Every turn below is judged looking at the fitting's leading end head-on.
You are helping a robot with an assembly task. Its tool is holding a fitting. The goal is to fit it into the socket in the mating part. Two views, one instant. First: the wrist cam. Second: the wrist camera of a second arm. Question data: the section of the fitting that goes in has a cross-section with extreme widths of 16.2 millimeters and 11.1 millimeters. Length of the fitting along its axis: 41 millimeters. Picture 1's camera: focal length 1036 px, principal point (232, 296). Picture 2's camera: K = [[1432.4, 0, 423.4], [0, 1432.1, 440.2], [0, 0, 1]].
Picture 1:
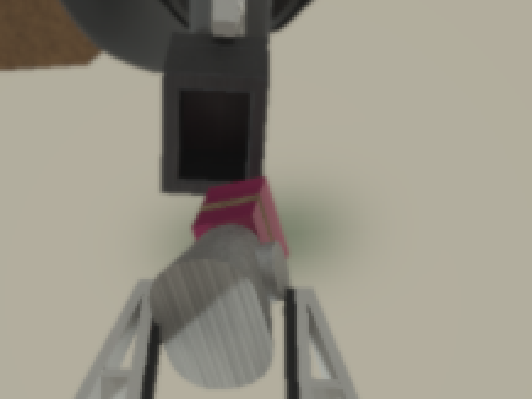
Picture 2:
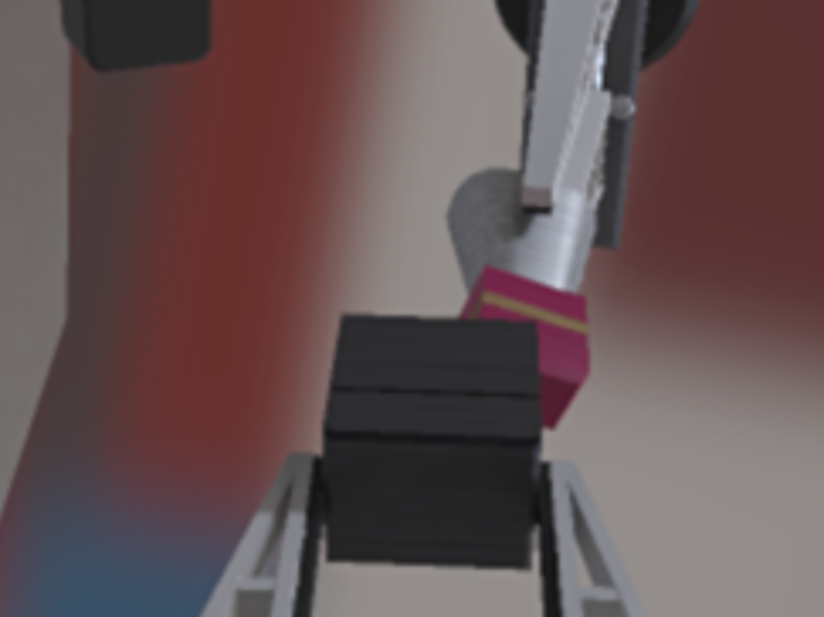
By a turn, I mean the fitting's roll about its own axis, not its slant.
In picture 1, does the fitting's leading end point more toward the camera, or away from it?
away
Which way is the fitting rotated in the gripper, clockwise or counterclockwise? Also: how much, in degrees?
19.5° clockwise
